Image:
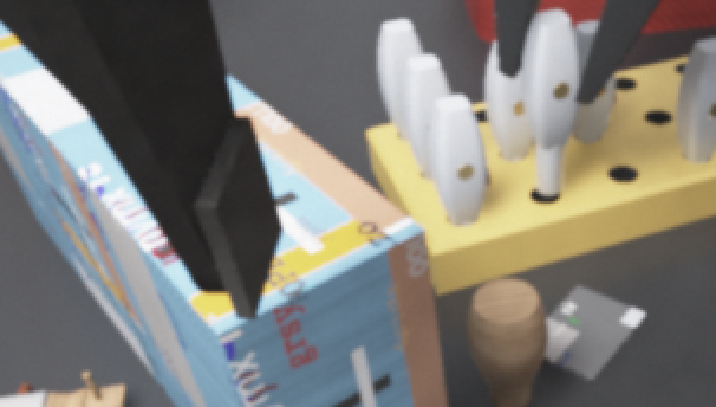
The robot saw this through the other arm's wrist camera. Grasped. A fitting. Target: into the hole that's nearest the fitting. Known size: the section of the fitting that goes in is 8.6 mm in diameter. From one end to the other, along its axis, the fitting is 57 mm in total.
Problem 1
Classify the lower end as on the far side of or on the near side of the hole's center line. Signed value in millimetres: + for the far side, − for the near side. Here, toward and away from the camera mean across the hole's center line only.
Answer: -0.7
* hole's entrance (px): (545, 195)
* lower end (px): (550, 187)
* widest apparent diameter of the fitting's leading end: 26 px
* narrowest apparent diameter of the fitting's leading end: 15 px
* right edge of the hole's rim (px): (560, 195)
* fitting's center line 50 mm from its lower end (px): (551, 41)
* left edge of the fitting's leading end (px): (537, 187)
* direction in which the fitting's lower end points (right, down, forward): [0.00, 0.71, 0.71]
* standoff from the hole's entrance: 3.4 mm
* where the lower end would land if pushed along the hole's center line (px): (550, 196)
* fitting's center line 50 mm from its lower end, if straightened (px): (550, 39)
